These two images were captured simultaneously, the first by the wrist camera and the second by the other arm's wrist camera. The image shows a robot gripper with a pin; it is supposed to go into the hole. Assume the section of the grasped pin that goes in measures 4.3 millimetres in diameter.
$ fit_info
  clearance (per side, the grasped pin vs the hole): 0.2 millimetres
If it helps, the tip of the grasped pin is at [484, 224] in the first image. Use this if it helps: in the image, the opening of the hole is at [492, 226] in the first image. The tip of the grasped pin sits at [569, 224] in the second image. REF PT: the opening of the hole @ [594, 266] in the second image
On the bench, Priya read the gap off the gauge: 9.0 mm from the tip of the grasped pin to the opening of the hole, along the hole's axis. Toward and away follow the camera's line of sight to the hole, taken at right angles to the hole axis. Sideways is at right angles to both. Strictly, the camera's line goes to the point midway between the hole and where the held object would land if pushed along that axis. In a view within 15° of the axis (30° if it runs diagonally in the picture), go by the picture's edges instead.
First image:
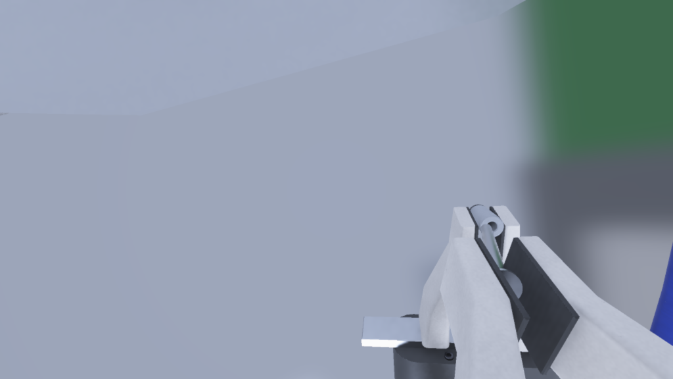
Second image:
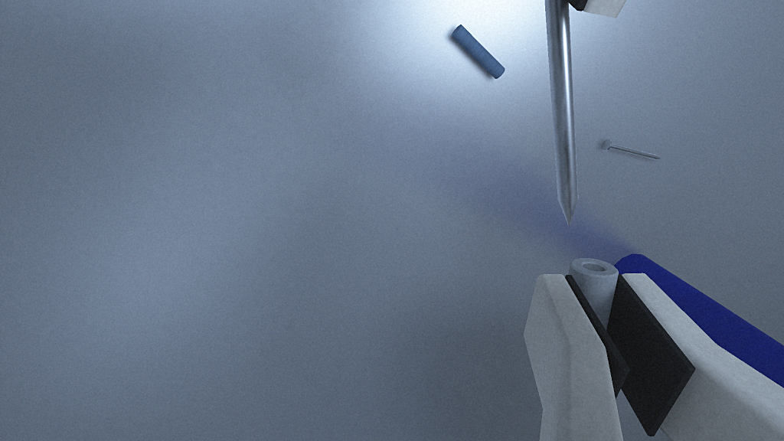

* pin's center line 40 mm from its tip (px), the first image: [494, 258]
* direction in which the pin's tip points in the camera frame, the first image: [0.34, -0.17, 0.92]
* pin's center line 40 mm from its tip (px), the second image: [558, 40]
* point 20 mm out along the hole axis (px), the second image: [610, 182]
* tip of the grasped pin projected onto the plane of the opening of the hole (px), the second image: [563, 259]
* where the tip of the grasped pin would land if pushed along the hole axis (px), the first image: [479, 219]
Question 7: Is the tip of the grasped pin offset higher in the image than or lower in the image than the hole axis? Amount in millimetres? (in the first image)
higher, 3.1 mm
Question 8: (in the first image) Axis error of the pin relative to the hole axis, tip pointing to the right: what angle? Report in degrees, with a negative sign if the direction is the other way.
12
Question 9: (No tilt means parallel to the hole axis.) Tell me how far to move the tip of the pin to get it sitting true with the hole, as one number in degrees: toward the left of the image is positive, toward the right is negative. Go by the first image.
12°
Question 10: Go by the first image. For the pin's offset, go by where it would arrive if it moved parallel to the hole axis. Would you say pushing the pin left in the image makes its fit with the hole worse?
Yes
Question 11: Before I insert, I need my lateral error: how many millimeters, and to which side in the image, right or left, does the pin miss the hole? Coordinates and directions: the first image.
5.8 mm, left
